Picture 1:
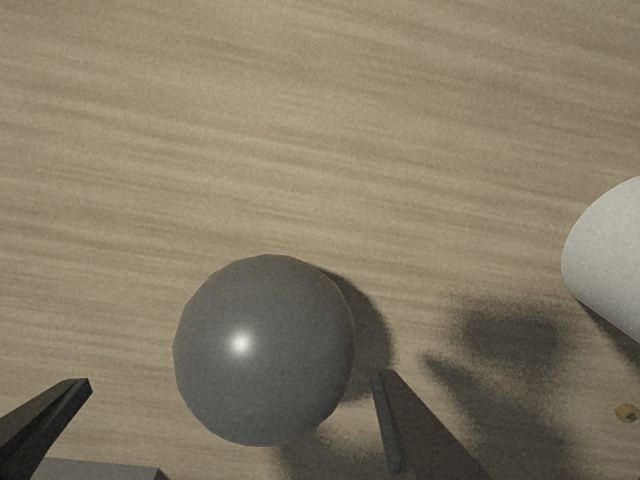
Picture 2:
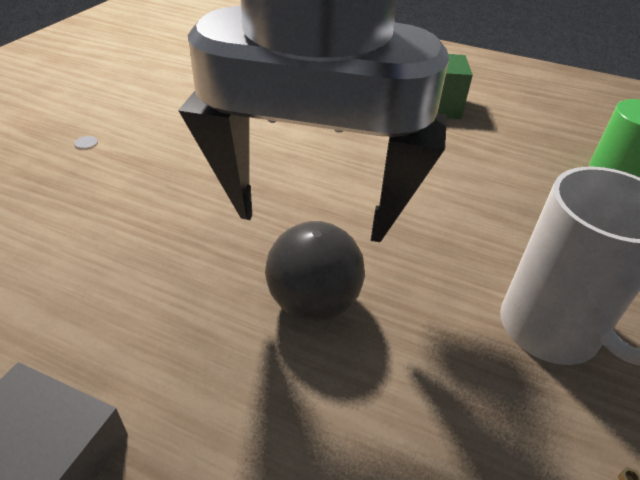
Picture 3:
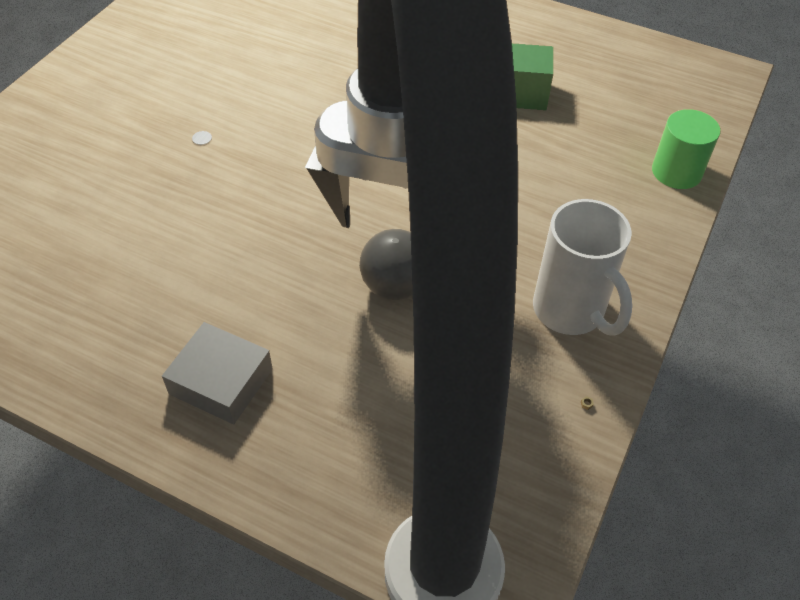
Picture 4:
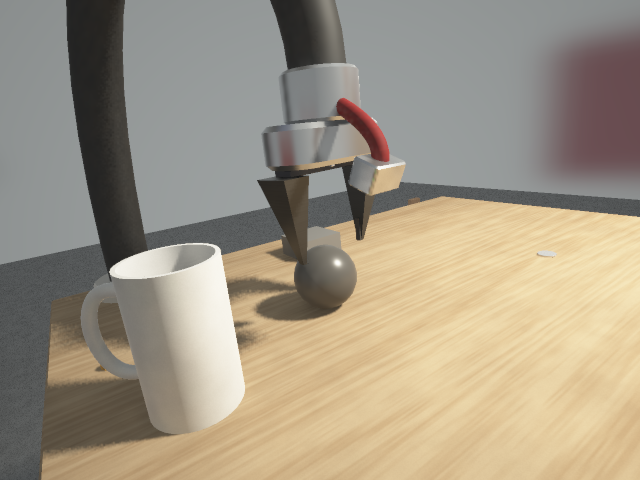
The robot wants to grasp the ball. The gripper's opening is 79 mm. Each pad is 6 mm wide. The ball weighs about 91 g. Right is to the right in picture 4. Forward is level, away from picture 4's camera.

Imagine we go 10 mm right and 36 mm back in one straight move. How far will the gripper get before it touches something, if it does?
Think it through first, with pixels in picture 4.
Path of the gripper's tip: (334, 250) to (346, 261)
Height above the table: 61 mm to 61 mm
Nothing is in the way.
Answer: All the way
